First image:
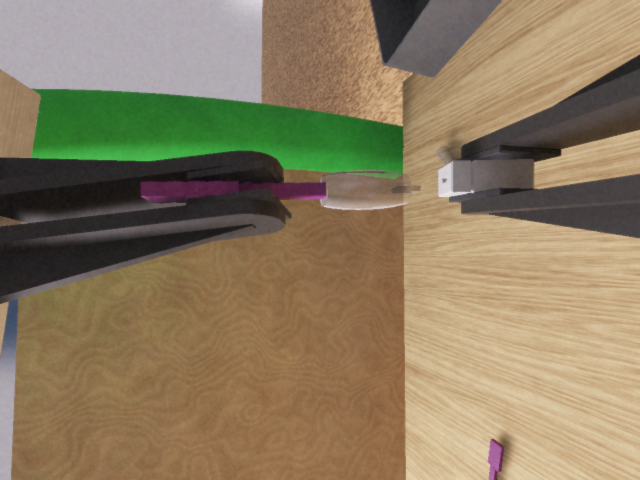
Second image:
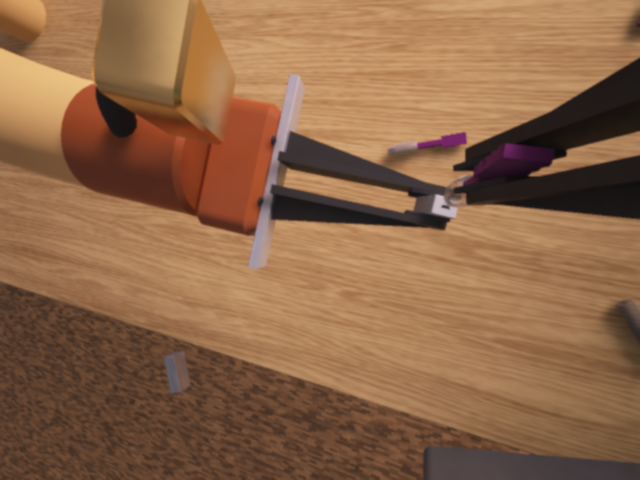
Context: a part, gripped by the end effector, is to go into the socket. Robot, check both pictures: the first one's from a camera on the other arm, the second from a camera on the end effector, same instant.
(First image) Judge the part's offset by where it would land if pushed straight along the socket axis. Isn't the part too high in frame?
No
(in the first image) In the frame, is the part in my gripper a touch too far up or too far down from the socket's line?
down
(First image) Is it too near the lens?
Yes
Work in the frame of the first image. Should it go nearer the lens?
No
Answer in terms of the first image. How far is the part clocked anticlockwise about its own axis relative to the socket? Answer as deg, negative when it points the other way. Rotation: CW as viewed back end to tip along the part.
3
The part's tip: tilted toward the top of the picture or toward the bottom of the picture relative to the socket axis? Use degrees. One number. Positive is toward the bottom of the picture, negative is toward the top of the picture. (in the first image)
0
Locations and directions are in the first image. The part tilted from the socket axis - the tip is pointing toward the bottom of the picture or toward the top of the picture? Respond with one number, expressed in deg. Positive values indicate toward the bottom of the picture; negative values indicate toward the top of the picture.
0
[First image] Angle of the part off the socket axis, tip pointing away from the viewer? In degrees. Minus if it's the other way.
17
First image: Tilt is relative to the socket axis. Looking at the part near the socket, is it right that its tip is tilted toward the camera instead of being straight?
No
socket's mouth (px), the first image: (444, 179)
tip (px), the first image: (417, 189)
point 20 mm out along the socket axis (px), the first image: (380, 181)
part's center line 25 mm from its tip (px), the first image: (339, 190)
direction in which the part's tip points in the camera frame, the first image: [0.97, -0.05, 0.24]
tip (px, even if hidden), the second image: (452, 198)
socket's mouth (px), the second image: (445, 206)
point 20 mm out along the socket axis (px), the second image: (468, 206)
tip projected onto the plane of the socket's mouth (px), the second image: (442, 199)
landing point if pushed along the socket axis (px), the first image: (447, 189)
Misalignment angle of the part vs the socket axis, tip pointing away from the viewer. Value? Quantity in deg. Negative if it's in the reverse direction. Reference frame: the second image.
16
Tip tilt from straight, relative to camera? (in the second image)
16° away from the camera.
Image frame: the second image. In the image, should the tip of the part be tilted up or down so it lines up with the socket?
up
